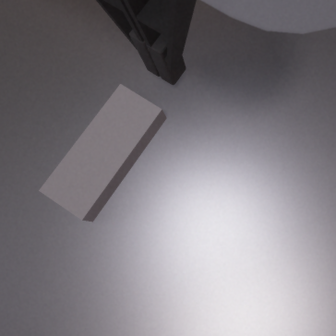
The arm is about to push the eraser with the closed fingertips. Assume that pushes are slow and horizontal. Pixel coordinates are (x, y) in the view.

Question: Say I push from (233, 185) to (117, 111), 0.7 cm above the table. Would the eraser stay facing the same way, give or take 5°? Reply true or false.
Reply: false
